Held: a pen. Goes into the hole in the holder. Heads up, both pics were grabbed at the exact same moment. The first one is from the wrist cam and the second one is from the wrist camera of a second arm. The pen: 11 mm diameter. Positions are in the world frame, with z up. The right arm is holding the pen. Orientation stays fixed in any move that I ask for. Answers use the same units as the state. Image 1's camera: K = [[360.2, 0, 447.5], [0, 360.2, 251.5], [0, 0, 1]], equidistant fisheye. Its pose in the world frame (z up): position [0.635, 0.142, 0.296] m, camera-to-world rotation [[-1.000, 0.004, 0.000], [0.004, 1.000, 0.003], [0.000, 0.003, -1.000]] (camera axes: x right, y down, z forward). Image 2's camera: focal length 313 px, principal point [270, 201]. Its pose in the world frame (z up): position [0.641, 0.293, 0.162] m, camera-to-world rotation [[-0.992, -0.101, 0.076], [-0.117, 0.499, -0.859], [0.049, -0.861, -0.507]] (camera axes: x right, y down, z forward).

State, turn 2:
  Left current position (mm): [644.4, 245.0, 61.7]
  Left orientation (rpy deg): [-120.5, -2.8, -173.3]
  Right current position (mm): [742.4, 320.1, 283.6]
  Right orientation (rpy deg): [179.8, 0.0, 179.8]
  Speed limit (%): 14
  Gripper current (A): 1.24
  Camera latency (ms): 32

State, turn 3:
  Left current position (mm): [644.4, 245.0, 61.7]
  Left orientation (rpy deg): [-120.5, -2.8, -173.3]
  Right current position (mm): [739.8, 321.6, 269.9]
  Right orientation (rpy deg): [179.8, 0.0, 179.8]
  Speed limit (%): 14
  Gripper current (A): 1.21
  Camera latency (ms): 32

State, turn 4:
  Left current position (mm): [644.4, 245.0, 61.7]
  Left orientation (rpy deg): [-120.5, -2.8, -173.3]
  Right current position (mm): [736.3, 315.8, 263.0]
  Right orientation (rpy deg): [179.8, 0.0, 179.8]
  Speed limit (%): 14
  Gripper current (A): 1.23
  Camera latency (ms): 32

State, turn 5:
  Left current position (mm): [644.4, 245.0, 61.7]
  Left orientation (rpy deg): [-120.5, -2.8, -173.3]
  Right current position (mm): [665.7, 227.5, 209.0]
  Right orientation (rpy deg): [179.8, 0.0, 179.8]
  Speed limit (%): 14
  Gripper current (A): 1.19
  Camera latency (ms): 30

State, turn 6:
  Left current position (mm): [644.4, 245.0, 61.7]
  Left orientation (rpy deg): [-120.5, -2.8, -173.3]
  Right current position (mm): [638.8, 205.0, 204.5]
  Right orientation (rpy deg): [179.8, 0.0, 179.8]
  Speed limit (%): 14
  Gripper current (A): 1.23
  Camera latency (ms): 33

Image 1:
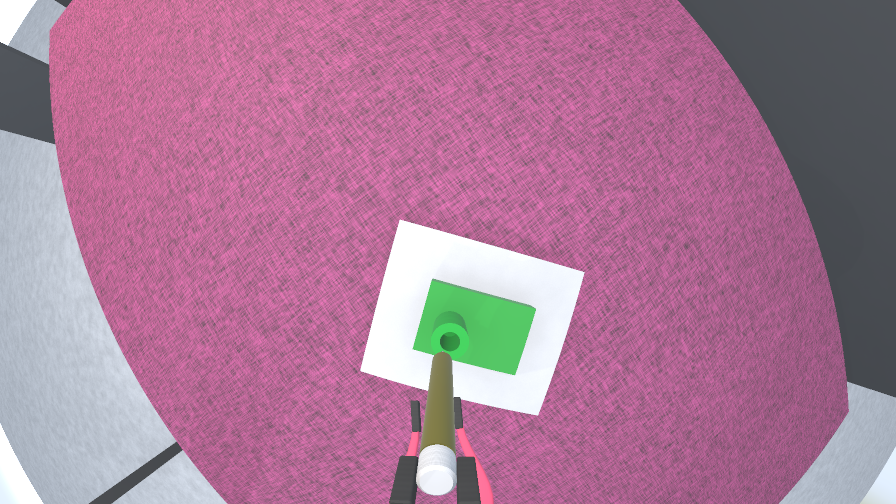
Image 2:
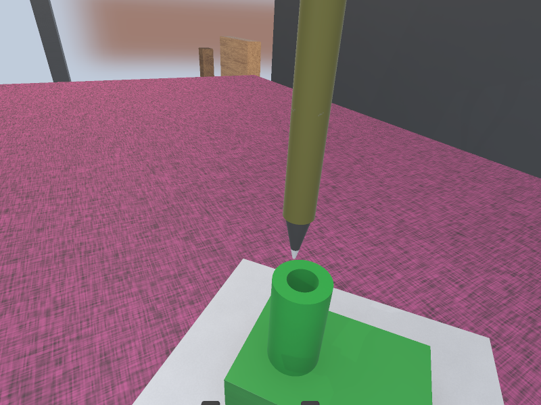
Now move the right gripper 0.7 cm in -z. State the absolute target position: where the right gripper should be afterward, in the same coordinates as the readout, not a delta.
[638.8, 205.0, 197.5]
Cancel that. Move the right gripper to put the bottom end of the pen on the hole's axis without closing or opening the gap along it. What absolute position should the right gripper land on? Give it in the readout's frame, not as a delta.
[634.3, 202.1, 204.5]
